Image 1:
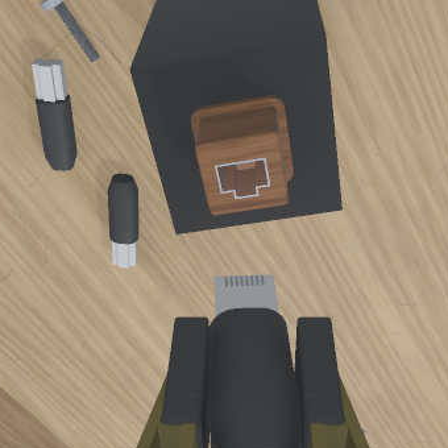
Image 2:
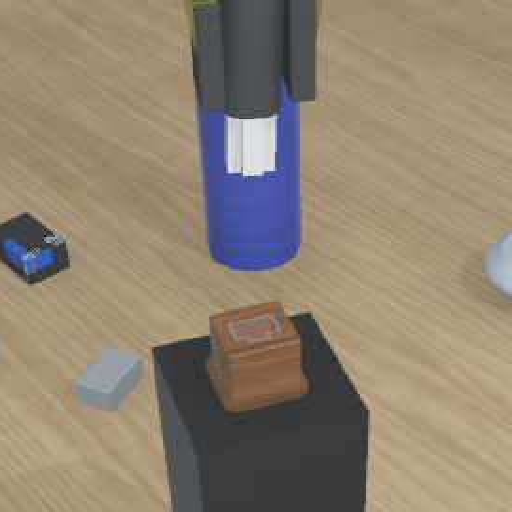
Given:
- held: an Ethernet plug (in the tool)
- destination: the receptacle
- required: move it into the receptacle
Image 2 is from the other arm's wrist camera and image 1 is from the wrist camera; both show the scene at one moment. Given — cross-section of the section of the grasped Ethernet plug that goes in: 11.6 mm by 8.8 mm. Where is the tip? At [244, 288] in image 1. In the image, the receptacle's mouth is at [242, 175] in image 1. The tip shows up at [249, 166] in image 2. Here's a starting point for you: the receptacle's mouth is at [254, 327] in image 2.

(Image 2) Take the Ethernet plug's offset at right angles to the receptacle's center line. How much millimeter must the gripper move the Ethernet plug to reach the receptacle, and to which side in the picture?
0.7 mm to the left
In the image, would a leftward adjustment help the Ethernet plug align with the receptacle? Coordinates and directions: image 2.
Yes
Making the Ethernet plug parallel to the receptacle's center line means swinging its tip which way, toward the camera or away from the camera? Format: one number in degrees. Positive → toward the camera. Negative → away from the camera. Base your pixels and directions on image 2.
-2
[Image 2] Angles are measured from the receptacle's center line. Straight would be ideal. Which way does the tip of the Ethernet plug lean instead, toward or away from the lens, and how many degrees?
Toward the lens, 2°
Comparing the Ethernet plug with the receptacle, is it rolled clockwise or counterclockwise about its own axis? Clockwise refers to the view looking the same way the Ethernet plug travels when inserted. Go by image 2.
clockwise
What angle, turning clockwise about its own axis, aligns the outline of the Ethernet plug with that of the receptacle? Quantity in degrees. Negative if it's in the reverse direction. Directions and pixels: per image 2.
-10
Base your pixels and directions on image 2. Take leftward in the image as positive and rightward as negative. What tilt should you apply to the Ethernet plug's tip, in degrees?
-3°
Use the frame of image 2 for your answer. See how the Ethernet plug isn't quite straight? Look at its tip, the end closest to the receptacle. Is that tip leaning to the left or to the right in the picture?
Left
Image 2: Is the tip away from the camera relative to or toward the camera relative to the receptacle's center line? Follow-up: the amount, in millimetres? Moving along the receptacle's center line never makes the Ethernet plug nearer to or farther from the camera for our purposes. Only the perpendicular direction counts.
0.5 mm away
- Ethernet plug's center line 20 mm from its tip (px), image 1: [249, 352]
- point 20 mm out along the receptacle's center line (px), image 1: [241, 216]
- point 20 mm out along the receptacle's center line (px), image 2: [251, 265]
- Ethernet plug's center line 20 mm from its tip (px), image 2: [250, 86]
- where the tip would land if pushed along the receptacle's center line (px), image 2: [256, 326]
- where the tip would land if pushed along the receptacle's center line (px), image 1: [245, 174]
